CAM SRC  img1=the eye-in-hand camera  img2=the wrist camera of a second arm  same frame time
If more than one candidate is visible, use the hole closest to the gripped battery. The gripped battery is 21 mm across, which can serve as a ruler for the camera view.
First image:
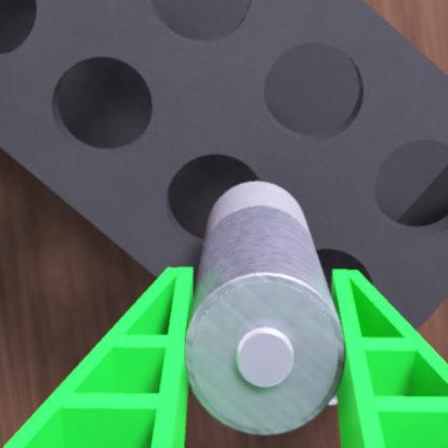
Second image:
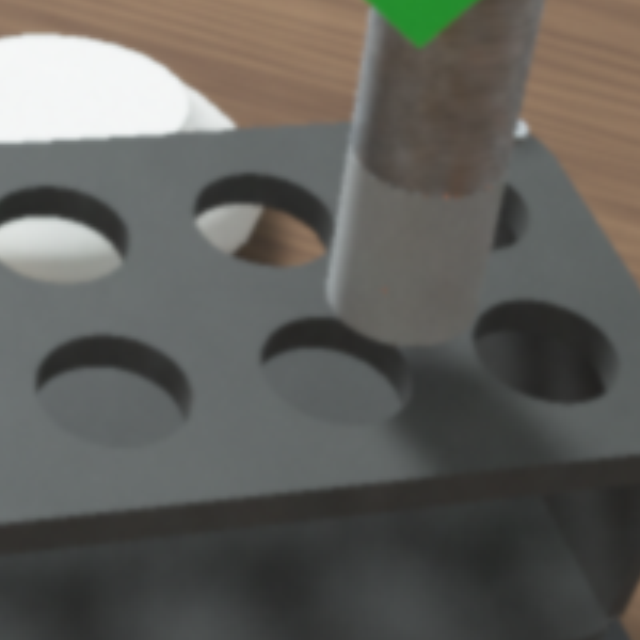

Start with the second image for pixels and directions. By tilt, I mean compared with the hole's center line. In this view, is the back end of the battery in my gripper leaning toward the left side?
Yes
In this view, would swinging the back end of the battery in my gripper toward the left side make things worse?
Yes
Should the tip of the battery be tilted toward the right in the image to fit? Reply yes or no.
no
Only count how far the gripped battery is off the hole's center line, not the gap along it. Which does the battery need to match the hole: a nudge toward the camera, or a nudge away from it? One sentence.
It needs a nudge toward the camera.
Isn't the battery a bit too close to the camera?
No
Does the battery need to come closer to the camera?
Yes.
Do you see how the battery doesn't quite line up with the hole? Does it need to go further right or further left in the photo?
It needs to go further left.
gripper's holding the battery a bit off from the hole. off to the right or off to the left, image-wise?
to the right
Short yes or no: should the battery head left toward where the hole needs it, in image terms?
Yes
